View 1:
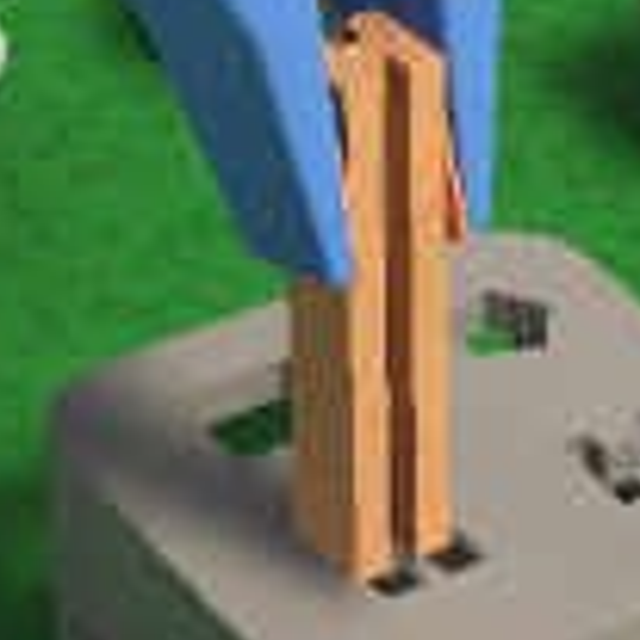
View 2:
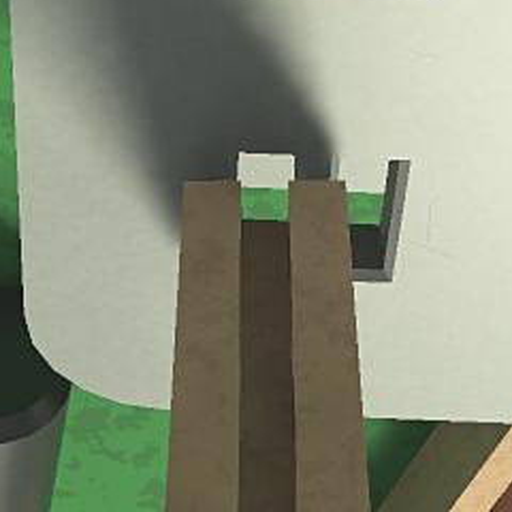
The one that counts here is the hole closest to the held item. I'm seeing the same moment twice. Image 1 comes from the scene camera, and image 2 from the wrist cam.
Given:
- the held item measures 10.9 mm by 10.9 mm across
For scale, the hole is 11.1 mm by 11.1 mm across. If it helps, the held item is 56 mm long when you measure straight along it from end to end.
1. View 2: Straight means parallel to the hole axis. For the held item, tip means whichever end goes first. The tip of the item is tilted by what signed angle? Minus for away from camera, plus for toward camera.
-2°
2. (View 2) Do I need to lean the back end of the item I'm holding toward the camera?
No.
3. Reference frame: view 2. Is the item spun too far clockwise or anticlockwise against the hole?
anticlockwise
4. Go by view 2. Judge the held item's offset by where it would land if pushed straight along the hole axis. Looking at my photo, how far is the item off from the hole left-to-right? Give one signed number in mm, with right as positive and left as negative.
-3 mm
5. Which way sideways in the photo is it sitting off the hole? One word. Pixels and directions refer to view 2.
left
